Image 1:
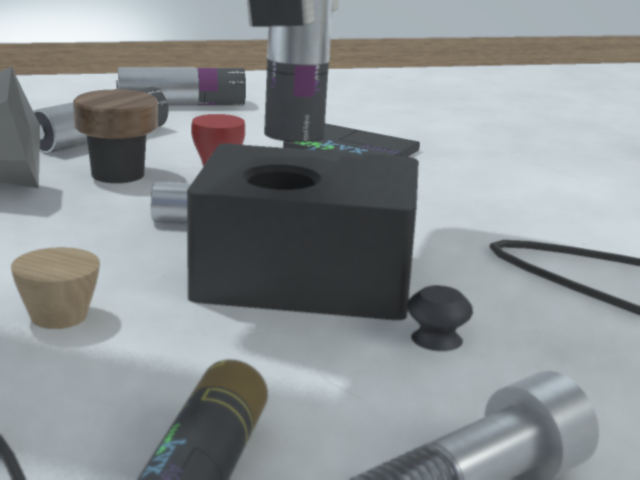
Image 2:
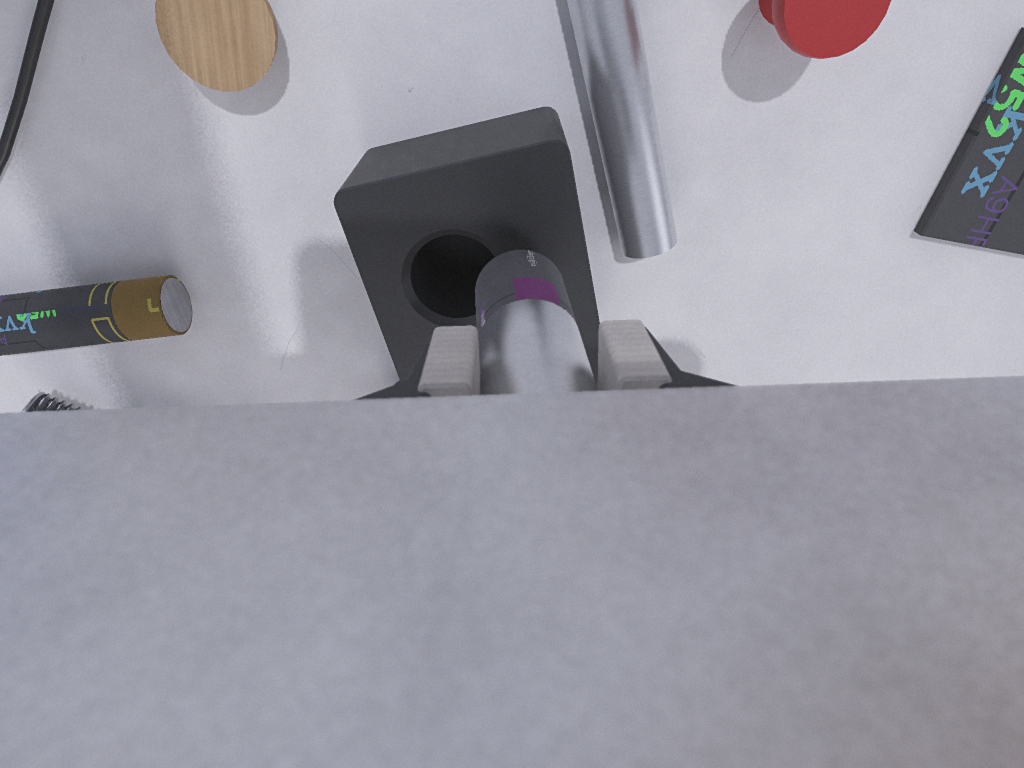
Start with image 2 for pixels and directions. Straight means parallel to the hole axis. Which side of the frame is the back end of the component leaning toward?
Right
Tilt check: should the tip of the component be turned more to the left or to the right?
right
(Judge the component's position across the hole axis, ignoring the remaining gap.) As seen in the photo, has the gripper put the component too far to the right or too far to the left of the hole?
It has put it too far to the right.
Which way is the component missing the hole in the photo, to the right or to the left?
It's missing it to the right.
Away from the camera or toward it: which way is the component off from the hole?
toward
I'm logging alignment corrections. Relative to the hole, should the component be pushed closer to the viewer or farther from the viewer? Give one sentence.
It should be pushed farther from the viewer.
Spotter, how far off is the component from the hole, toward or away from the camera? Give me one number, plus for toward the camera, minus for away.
+3.0 mm
